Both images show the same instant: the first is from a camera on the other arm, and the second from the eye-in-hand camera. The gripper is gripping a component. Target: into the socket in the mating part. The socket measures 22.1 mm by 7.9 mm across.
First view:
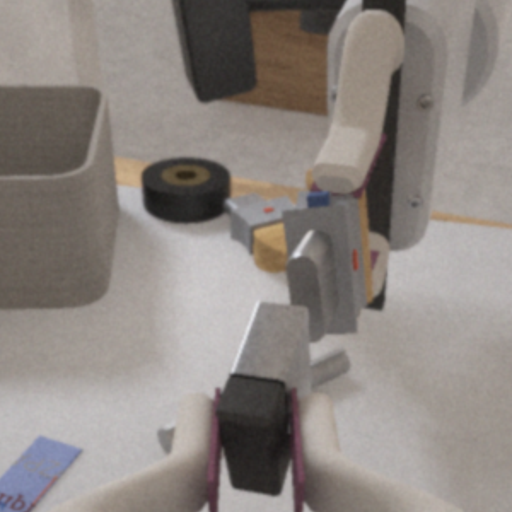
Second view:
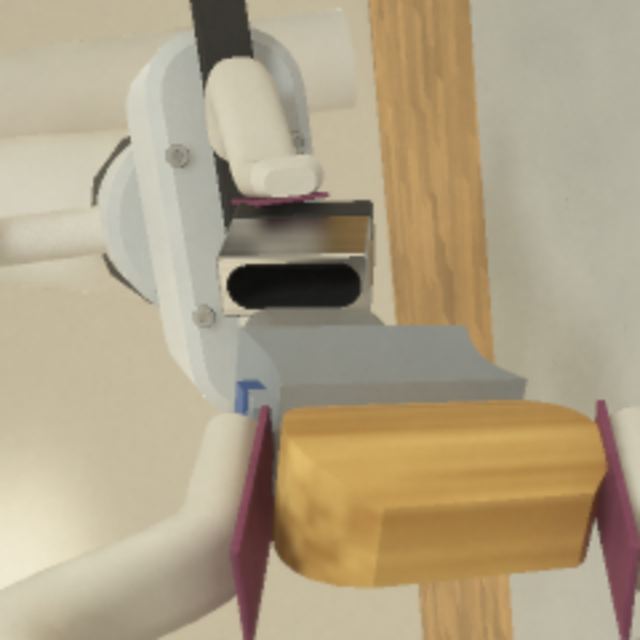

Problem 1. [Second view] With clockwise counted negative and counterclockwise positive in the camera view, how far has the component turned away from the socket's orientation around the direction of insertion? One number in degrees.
-10°

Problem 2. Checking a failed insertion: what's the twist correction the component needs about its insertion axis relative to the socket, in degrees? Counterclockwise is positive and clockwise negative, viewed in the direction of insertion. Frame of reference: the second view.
10°

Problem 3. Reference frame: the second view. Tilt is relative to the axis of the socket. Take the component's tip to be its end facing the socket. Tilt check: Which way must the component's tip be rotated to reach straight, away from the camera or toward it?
The tip must be rotated 7° toward the camera.

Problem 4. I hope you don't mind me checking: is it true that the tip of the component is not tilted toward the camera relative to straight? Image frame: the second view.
Yes

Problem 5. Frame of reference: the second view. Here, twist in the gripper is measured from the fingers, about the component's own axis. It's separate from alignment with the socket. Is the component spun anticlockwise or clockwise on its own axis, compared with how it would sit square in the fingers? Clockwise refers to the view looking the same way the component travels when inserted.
Clockwise

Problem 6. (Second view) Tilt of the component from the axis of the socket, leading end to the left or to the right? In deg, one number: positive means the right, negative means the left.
-21

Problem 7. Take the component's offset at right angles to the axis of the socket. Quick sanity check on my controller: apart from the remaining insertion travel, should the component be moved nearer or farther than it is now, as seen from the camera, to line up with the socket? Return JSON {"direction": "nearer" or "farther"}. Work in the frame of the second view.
{"direction": "farther"}

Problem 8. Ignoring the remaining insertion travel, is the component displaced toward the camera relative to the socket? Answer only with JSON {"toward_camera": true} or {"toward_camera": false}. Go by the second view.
{"toward_camera": true}
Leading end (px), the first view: (305, 300)
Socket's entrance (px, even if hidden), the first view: (285, 346)
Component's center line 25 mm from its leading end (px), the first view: (325, 264)
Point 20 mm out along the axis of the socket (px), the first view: (306, 281)
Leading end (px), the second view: (311, 331)
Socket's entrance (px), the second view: (294, 286)
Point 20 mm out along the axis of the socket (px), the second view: (282, 336)
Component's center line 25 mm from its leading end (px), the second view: (368, 399)
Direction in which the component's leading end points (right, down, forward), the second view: [-0.38, -0.46, 0.80]
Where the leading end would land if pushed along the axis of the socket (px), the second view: (319, 285)
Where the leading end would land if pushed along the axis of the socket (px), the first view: (286, 360)
